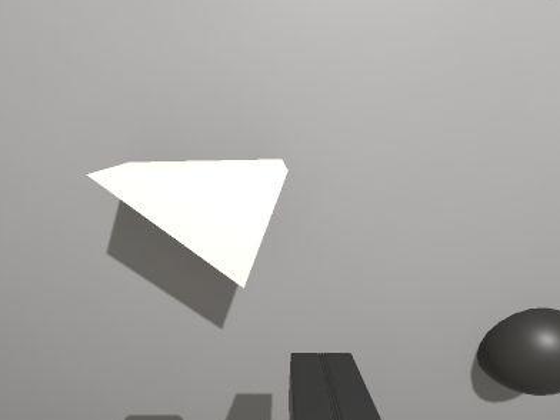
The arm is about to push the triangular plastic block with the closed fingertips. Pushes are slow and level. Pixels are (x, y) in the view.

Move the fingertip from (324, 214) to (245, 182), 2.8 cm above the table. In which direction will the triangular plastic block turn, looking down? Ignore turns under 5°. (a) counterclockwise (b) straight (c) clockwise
a
